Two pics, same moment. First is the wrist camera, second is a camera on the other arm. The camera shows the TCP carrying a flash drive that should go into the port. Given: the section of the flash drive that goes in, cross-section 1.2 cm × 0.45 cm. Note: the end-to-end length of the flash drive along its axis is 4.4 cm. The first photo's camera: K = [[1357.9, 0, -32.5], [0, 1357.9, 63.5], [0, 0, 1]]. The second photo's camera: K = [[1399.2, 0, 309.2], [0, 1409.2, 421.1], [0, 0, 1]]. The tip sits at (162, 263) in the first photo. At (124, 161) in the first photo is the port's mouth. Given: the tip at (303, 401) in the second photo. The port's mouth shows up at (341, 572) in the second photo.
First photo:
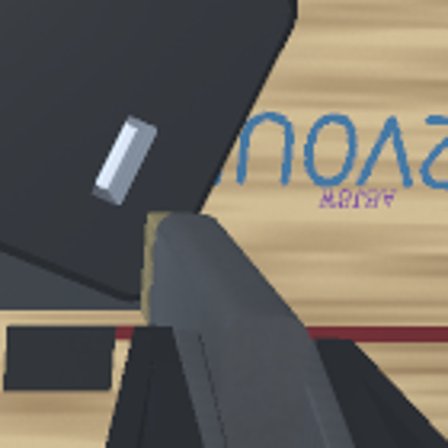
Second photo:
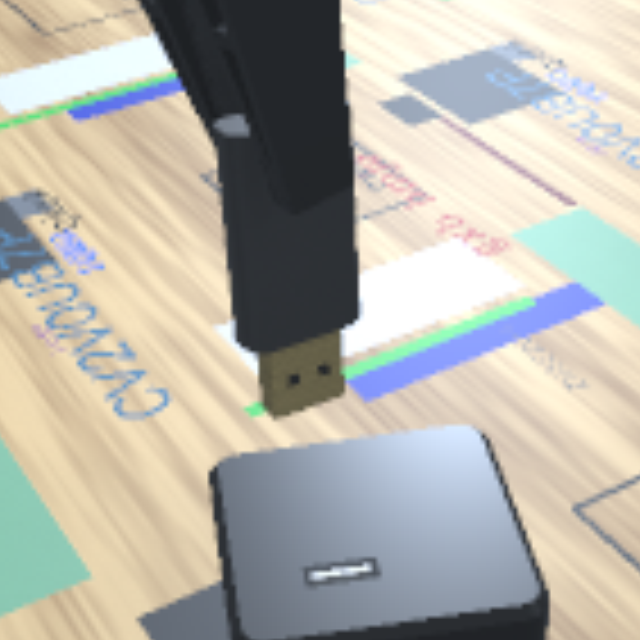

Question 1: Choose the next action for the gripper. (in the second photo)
Swing the flash drive's tail end 5.9 degrees towards the camera, pivoting on its tip. Roll it 22.1 degrees clockwise, as seen from its tail end. Move the flash drive 4.3 mm right and 2.0 mm towards the camera. Then push it straight in.
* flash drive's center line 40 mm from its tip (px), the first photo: (247, 400)
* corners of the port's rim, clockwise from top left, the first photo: (129, 115), (158, 128), (120, 206), (90, 193)
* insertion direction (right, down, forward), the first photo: [-0.13, -0.20, 0.97]
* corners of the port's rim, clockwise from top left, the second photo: (301, 567), (375, 556), (380, 577), (306, 587)
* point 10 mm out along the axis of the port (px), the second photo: (338, 526)
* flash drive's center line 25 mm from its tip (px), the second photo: (292, 248)
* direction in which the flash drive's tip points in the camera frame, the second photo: [0.06, 0.84, 0.54]
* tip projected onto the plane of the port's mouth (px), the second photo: (314, 565)
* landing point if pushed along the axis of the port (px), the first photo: (96, 180)
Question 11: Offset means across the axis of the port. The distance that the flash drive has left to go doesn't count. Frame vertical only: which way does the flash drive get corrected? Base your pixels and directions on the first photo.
Toward the top
